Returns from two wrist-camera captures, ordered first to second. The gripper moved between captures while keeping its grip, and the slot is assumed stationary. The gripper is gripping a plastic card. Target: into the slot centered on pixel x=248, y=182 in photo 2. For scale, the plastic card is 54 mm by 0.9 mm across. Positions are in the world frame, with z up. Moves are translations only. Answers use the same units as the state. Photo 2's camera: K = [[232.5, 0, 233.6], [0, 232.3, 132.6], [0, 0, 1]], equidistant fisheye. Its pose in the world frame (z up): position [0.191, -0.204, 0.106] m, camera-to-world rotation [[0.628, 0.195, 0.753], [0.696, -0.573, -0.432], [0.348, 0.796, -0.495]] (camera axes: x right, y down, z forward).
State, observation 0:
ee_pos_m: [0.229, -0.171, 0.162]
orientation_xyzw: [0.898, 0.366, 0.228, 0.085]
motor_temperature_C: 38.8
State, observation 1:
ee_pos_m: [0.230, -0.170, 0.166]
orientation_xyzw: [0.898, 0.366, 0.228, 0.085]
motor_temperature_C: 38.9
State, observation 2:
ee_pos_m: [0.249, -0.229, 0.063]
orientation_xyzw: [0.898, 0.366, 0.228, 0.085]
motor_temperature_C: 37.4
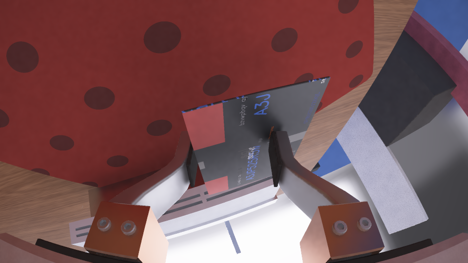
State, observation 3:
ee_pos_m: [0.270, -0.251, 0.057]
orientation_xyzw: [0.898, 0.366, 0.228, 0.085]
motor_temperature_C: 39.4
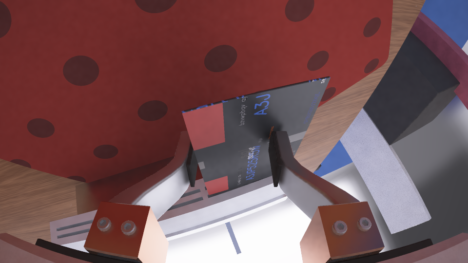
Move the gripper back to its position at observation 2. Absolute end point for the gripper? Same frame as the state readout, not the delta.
[0.249, -0.229, 0.063]
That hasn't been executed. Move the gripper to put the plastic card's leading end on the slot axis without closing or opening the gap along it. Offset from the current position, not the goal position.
[0.000, 0.000, 0.000]
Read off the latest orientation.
[0.898, 0.366, 0.228, 0.085]
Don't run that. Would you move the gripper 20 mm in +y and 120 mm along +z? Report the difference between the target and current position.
[0.000, 0.020, 0.120]
